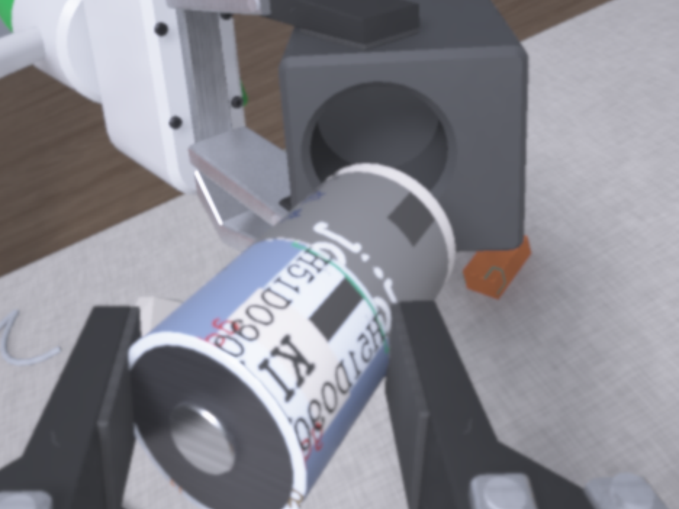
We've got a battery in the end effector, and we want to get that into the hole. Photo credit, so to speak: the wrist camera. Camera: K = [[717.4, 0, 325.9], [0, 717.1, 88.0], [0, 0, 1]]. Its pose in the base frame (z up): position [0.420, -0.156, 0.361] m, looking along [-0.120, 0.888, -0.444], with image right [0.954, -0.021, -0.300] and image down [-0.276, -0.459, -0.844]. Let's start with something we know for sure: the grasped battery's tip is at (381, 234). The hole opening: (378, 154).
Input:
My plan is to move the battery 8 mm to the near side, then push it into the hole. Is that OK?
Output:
No. Tilt the battery's back end 25° right, pivoting on its tip. Then make that move, and slide it straight in.

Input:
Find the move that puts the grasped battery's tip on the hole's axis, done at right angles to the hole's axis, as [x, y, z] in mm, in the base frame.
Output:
[1.8, 1.1, 7.8]

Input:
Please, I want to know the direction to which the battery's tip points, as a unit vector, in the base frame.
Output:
[0.44, 0.86, -0.25]

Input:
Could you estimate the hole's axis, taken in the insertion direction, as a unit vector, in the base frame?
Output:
[0.04, 0.99, -0.14]
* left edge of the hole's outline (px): (309, 156)
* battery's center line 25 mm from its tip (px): (325, 298)
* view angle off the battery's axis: 39°
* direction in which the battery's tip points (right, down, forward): [0.48, -0.31, 0.82]
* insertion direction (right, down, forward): [0.06, -0.34, 0.94]
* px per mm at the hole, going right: 4.2
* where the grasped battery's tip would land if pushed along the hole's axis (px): (380, 185)
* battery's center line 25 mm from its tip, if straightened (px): (383, 308)
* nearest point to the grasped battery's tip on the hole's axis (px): (379, 200)
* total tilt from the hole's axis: 25°
